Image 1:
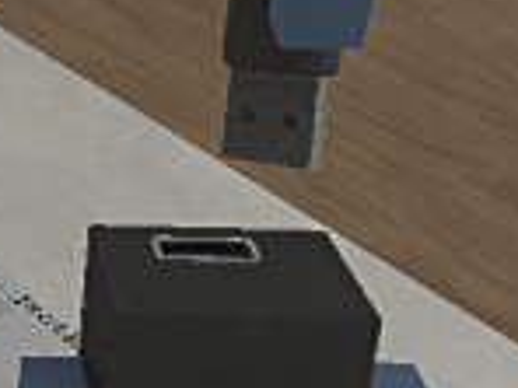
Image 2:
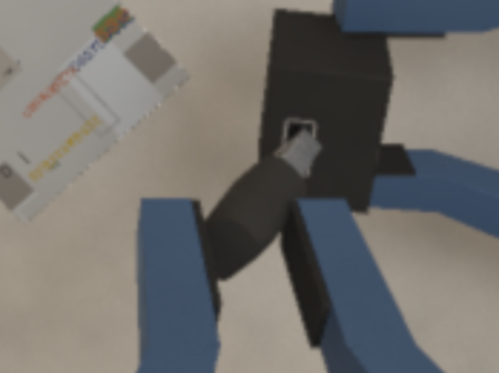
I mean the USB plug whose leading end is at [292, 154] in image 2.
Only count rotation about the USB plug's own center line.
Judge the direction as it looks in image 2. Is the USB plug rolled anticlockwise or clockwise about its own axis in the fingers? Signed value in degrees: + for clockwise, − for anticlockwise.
32.3
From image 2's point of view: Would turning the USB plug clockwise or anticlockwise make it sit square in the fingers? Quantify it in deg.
anticlockwise, 32.3 degrees
